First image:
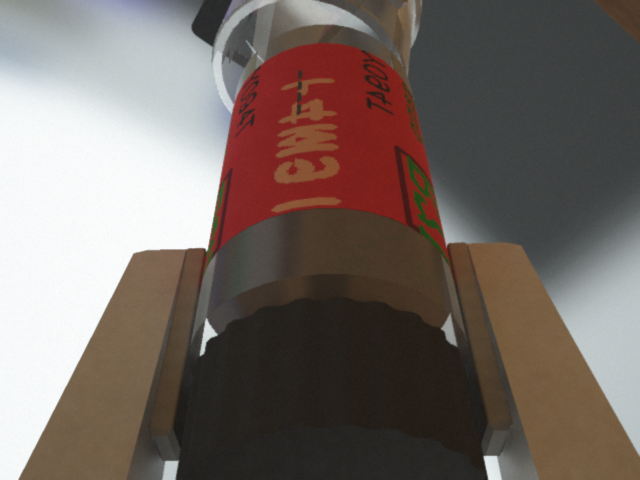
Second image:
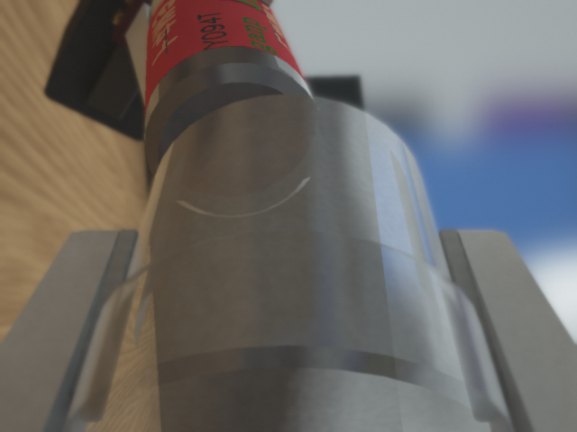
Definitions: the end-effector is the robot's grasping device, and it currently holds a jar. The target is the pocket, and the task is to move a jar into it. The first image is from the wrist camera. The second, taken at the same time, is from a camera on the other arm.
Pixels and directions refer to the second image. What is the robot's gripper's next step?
Tilt the jar's back end 10° to the right and 4° toward the viewer, pivoting on its leading end. Shift the jar 7.7 mm to the right. Then push it straight in.
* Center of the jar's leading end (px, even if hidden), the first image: [323, 102]
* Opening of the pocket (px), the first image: [307, 82]
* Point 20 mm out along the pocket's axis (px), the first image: [288, 154]
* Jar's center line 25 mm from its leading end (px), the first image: [325, 201]
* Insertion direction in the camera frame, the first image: [0.15, -0.76, 0.63]
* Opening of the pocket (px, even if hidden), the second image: [288, 210]
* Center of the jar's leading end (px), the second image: [238, 154]
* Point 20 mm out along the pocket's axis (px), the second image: [288, 128]
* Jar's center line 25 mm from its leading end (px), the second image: [223, 83]
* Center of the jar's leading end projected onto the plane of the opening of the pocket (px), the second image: [231, 212]
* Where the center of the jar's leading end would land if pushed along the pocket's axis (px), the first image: [334, 55]
